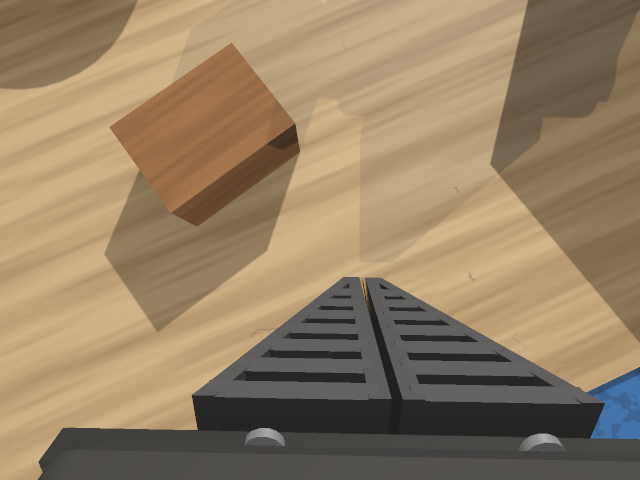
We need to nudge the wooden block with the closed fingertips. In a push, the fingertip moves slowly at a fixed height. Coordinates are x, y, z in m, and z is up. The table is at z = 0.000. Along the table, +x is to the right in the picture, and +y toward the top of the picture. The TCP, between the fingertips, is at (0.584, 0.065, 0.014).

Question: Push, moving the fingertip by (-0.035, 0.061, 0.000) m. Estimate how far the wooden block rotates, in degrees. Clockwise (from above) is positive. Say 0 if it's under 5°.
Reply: -38

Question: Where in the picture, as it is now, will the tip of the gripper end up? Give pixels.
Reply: (237, 89)

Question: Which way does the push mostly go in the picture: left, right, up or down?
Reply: up

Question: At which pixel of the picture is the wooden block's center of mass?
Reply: (213, 140)

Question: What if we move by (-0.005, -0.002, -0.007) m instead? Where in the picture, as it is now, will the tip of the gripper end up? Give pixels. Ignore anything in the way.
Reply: (340, 309)
